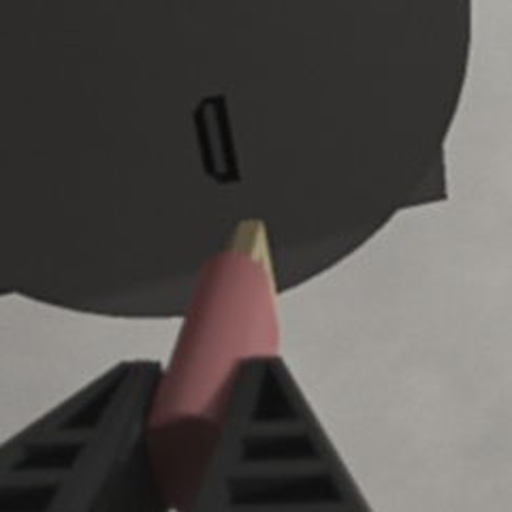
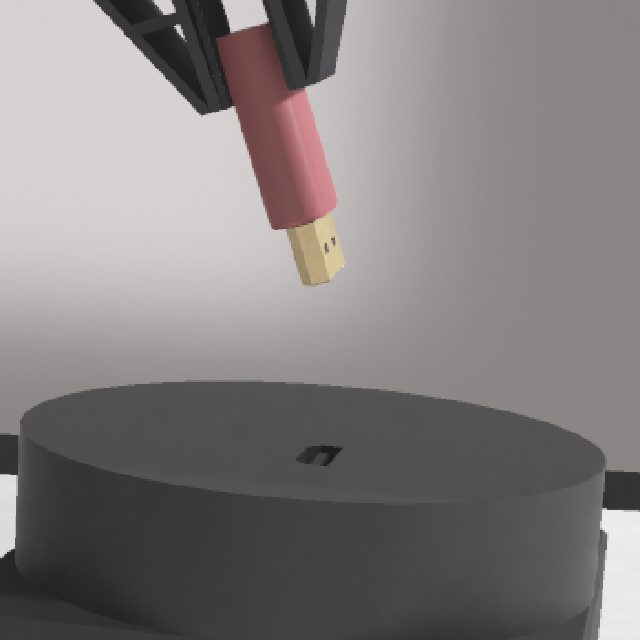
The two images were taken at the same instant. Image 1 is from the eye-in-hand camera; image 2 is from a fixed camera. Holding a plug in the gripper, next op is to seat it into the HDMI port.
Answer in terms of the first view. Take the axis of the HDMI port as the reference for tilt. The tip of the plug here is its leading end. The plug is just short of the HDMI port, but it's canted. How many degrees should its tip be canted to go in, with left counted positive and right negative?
+20.2°
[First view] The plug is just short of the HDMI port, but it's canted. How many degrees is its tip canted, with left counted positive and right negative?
-20.2°
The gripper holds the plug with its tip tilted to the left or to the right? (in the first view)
The tip is tilted to the right.
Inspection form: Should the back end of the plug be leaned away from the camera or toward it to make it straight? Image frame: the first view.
The back end should be leaned 1.5° toward the camera.
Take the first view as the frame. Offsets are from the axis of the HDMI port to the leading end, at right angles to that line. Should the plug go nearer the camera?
Yes
